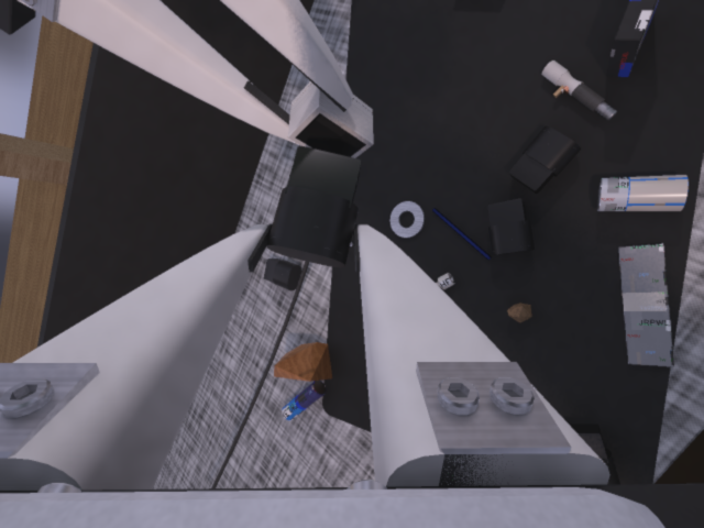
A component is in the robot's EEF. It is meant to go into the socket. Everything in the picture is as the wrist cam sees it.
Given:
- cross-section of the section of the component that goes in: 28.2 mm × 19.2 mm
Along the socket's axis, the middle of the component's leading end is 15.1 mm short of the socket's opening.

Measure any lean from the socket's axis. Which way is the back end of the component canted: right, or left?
It's canted left.
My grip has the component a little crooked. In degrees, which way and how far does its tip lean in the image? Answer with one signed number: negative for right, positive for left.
-12°
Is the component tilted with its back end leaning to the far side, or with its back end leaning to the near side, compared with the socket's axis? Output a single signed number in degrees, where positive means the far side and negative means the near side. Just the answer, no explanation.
15
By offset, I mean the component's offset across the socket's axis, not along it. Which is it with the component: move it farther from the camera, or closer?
Move it farther from the camera, 2.8 mm.
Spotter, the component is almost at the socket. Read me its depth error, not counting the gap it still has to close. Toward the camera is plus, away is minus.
+2.8 mm
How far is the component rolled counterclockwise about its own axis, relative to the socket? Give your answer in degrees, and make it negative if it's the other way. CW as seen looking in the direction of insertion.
38
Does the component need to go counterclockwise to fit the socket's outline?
No
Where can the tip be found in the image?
(330, 161)
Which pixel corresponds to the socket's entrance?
(331, 141)
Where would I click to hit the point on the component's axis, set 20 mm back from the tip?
(320, 202)
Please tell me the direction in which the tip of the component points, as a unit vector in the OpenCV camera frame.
[0.22, -0.96, 0.17]
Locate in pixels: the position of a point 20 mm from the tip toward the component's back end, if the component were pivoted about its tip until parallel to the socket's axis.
(329, 198)
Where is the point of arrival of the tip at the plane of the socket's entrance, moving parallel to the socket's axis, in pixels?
(331, 137)
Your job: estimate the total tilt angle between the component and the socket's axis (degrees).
19°
